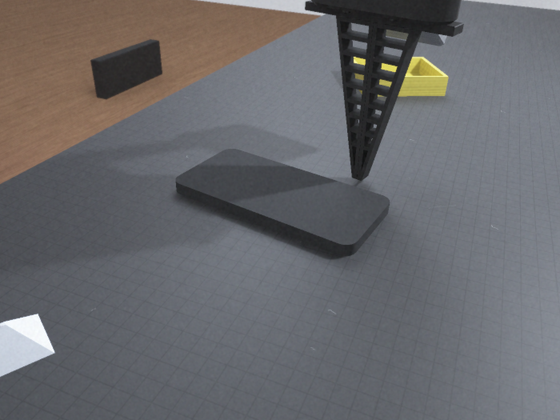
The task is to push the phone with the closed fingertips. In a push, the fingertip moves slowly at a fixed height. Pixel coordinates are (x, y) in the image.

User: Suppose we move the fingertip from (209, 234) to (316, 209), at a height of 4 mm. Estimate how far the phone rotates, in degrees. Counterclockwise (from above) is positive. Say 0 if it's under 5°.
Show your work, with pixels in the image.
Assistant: In the image, it goes mostly right.
The center of mass is at (280, 194).
The push's line passes below the center of mass.
Pushing right, below the center of mass, turns it counterclockwise.
Answer: 27
